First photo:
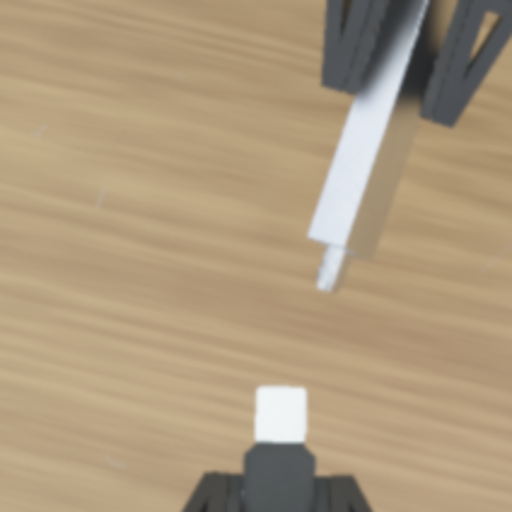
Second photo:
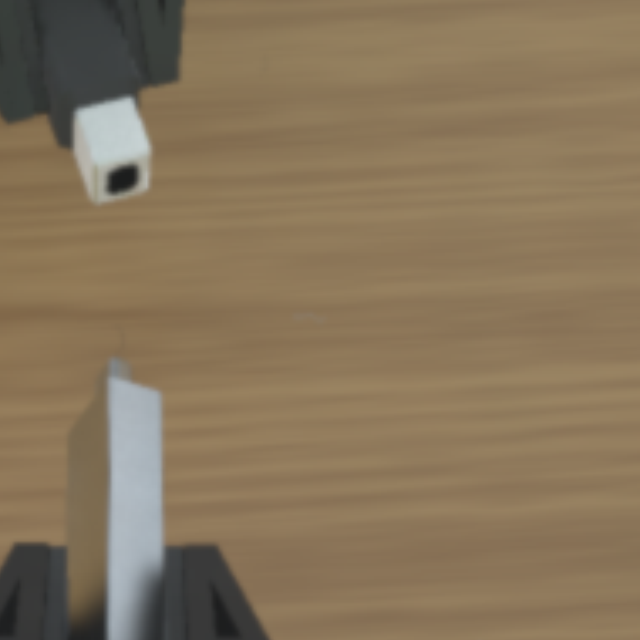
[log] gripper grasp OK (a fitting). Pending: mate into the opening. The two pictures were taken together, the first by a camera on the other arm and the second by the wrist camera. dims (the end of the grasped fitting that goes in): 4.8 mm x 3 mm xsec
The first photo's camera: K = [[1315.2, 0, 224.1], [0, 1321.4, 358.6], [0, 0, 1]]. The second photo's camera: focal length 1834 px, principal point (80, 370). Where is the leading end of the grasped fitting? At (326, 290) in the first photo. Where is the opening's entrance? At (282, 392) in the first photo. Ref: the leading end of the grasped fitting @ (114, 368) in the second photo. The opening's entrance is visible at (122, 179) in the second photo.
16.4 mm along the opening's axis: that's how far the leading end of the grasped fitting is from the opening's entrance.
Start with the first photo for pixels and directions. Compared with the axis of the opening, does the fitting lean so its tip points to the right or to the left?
Left
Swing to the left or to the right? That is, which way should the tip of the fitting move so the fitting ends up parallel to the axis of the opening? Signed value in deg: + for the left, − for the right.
-17
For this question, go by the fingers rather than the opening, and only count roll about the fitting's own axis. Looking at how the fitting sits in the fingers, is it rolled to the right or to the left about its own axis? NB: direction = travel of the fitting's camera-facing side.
Left
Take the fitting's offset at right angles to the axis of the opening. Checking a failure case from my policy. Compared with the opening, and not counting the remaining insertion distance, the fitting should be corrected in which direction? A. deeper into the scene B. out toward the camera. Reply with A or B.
B
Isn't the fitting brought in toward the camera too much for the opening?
No
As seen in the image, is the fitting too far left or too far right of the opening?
Too far right
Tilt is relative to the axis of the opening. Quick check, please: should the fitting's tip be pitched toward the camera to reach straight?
Yes
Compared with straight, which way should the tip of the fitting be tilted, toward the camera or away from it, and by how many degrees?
Toward the camera, 13°
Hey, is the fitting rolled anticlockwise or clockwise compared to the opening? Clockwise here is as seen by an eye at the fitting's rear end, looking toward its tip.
Clockwise
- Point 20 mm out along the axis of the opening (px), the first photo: (286, 245)
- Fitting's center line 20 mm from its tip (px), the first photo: (373, 154)
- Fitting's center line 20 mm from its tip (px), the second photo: (113, 527)
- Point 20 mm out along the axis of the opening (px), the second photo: (182, 342)
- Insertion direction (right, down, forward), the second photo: [-0.29, -0.86, 0.43]
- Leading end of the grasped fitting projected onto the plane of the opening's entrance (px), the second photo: (69, 238)
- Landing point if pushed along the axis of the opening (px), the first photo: (323, 406)
